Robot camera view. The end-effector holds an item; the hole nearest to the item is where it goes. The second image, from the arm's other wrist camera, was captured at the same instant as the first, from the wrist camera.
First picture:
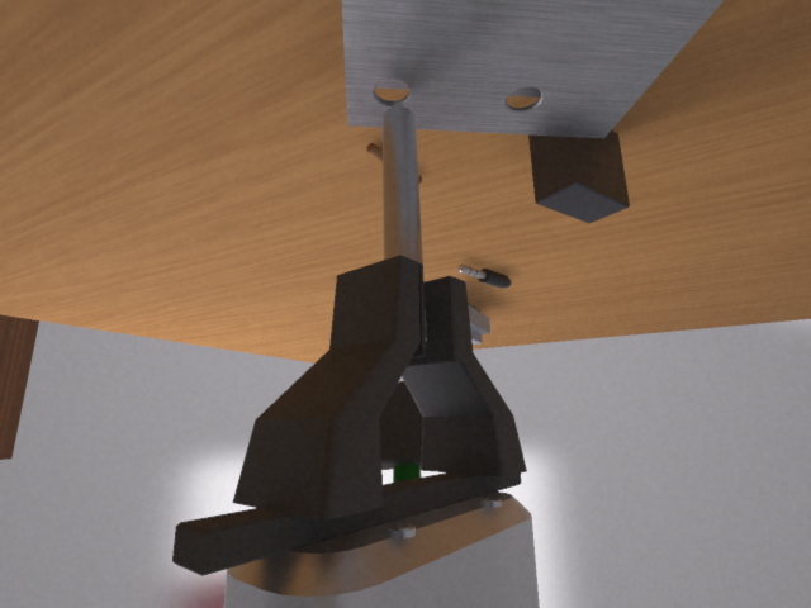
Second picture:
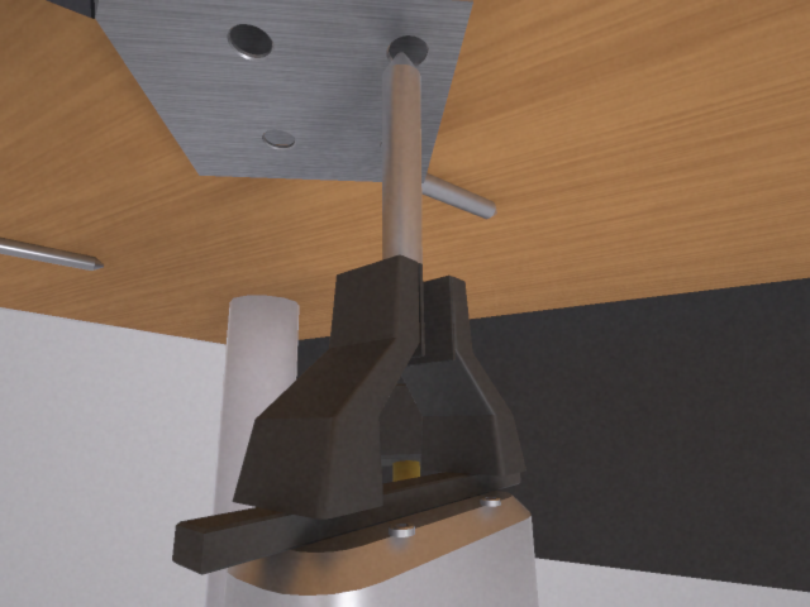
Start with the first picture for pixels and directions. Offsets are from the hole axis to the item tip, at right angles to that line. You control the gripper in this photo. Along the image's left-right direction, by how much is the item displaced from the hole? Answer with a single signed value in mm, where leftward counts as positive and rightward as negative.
-2 mm
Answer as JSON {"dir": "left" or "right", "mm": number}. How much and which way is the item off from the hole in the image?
{"dir": "right", "mm": 2}
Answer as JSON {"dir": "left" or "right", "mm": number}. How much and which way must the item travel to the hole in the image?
{"dir": "left", "mm": 2}
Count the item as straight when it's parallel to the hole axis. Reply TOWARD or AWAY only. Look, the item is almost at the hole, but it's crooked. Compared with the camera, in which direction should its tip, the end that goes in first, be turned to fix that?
TOWARD
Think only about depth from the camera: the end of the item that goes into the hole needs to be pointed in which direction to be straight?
Toward the camera
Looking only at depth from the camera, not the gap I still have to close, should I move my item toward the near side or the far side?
Toward the near side.
